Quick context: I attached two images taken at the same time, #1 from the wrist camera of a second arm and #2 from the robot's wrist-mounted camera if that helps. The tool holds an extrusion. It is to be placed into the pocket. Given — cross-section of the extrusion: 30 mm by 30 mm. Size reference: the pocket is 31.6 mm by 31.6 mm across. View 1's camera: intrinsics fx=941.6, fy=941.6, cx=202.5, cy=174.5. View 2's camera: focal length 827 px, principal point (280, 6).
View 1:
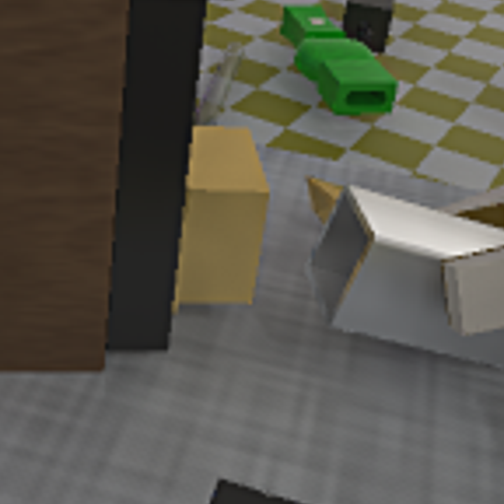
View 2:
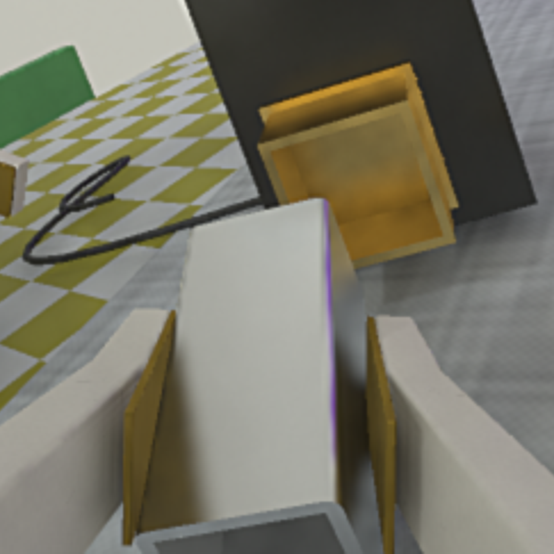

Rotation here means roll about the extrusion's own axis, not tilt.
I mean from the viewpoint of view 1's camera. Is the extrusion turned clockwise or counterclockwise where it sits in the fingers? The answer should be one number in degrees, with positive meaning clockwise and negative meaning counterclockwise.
18
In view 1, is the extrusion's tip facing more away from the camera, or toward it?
toward
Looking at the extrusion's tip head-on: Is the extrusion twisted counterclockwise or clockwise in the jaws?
clockwise
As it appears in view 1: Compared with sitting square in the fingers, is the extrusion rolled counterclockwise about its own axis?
no
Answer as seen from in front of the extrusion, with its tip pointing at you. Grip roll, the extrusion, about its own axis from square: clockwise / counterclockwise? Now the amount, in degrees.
clockwise, 18 degrees
